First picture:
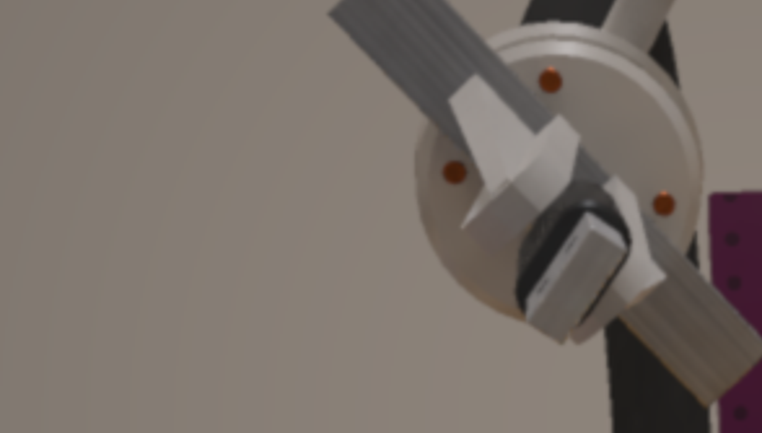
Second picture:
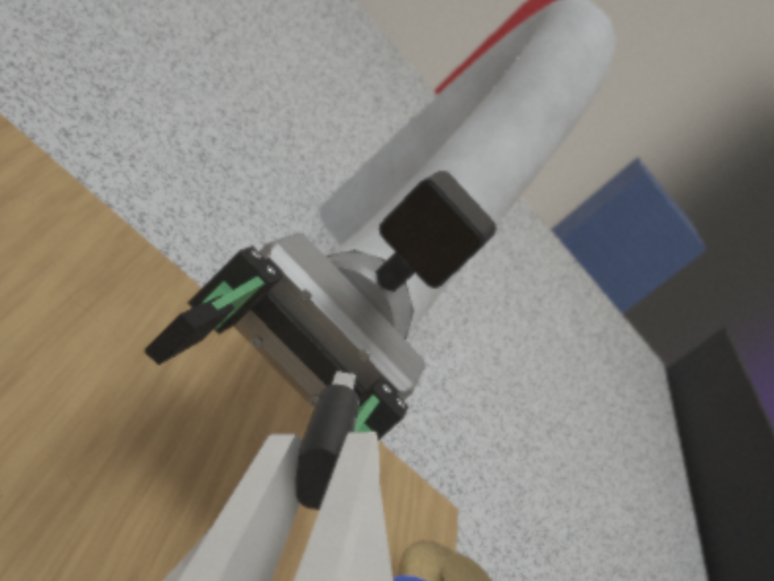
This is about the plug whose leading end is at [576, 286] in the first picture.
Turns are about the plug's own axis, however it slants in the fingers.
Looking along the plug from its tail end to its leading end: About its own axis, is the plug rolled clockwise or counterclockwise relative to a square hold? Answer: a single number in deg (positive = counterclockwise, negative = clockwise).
-12
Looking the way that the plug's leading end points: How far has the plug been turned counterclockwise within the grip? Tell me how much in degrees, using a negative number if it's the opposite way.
-12
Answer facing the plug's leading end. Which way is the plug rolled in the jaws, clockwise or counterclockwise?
Counterclockwise
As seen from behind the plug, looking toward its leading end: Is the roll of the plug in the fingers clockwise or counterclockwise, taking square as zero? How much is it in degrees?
Clockwise, 12 degrees
